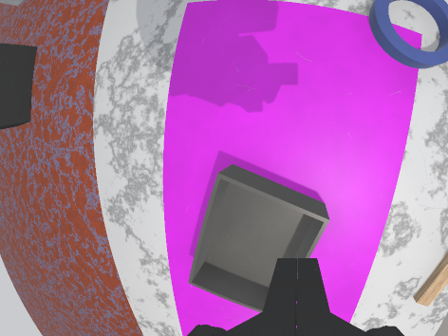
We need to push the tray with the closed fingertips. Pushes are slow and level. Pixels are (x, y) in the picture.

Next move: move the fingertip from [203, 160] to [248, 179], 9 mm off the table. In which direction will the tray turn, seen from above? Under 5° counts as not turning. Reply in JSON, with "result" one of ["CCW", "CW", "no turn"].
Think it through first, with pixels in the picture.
In the picture, it goes mostly right.
The center of mass is at [254, 242].
The push's line passes above the center of mass.
Pushing right, above the center of mass, turns it clockwise.
Answer: {"result": "CW"}
